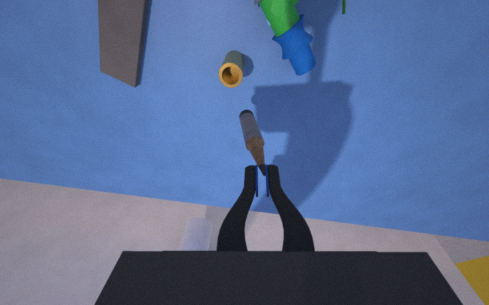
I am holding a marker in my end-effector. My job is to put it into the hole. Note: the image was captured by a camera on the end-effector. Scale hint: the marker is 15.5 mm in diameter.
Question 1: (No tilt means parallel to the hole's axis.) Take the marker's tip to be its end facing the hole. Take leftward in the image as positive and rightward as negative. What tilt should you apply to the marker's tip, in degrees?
-9°

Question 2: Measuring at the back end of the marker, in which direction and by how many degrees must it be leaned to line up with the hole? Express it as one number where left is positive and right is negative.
+9°

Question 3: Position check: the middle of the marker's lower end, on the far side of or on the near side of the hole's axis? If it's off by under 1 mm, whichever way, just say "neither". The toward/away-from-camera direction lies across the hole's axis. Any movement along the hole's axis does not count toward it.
far side

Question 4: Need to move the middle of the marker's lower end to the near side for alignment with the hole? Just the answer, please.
yes

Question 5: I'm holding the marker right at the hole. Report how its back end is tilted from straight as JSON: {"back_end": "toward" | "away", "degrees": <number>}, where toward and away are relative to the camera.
{"back_end": "toward", "degrees": 7}

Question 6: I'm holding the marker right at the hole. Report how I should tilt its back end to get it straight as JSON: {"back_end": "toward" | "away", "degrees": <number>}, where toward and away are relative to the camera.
{"back_end": "away", "degrees": 7}

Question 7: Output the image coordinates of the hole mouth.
[230, 76]

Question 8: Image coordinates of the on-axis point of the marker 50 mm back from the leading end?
[254, 142]

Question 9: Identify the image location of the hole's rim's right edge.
[239, 77]

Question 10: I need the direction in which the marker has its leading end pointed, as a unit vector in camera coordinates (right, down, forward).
[-0.14, -0.62, 0.77]

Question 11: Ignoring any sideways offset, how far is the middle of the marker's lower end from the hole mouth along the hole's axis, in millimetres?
Hard to tell from this far: probably 0 to 11 mm. A closer look would help.

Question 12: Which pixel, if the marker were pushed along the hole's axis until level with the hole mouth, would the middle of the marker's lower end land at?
[246, 113]

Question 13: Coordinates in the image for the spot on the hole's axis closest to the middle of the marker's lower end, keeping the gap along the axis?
[229, 78]
